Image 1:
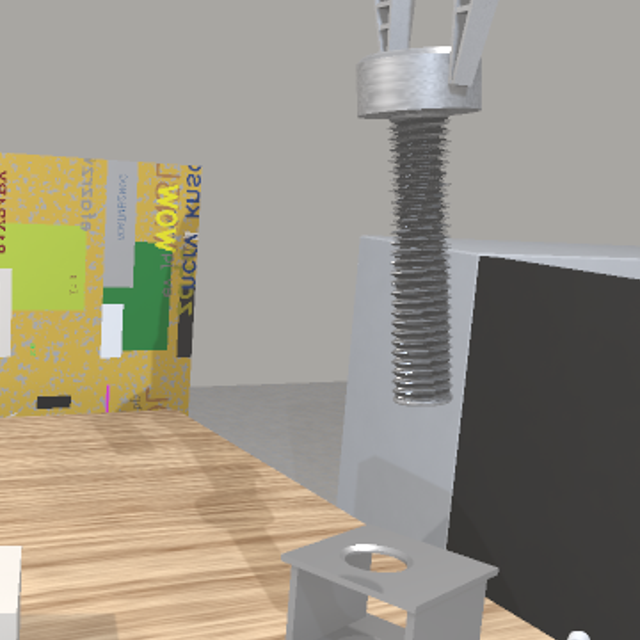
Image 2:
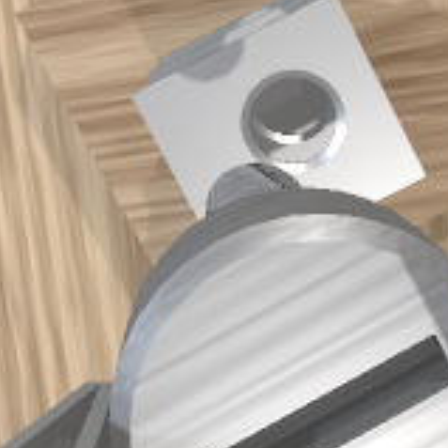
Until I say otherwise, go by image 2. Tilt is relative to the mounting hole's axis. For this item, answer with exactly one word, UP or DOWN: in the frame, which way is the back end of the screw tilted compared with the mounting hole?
UP
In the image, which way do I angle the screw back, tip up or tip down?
Tip up
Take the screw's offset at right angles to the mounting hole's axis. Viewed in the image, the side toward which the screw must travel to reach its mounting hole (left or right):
Right
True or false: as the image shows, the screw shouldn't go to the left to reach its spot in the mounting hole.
True
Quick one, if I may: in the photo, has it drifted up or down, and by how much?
Down, 6.5 mm
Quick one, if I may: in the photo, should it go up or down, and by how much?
Up, 6.5 mm
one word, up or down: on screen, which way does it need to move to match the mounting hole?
up
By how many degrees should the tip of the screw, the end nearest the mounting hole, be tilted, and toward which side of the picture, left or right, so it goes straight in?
4° to the right
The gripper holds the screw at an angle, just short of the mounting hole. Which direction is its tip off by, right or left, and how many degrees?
Left, 4 degrees
